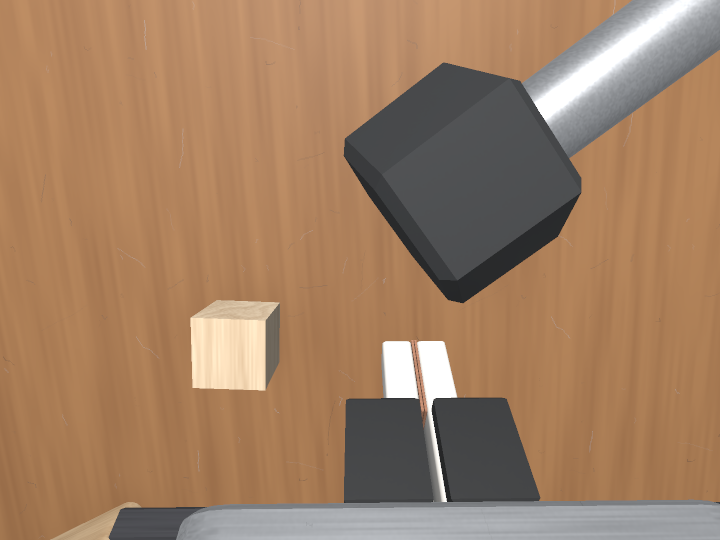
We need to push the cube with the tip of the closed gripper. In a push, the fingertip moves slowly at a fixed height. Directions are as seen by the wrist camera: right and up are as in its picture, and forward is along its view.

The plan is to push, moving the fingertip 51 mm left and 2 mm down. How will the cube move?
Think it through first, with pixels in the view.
The push goes from (412, 351) to (256, 358).
In the view, it goes mostly left.
The center of mass is at (239, 342). Projected to the push's height, it's at (236, 345).
The push's line passes below the center of mass.
Pushing left, below the center of mass, turns it clockwise.
Answer: It slides, and turns clockwise by about 35° (seen from above).

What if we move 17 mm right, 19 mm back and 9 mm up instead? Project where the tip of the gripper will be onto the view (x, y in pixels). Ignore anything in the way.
(483, 332)

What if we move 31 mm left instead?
(318, 351)
